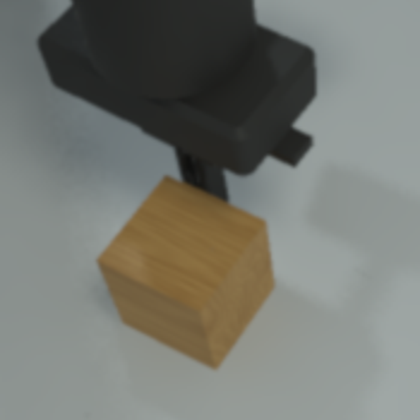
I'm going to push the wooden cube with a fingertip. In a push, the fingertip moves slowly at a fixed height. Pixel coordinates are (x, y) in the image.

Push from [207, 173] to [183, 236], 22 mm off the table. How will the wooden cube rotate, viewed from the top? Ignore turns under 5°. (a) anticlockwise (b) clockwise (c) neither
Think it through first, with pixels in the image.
In the image, it goes mostly down.
The center of mass is at [191, 274]. Projected to the push's height, it's at [192, 279].
The push's line passes left of the center of mass.
Pushing down, left of the center of mass, turns it counterclockwise.
Answer: a
